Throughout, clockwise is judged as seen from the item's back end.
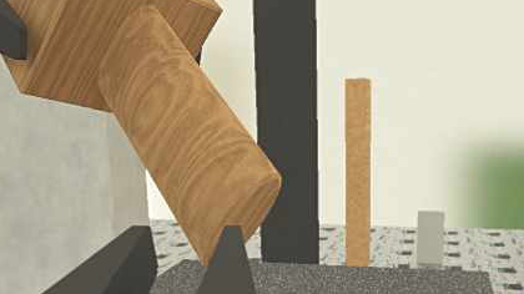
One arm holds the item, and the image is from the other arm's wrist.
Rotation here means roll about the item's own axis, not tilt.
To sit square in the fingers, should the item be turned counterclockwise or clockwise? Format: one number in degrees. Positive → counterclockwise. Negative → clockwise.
-16
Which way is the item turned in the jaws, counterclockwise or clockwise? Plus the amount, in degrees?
16 deg counterclockwise
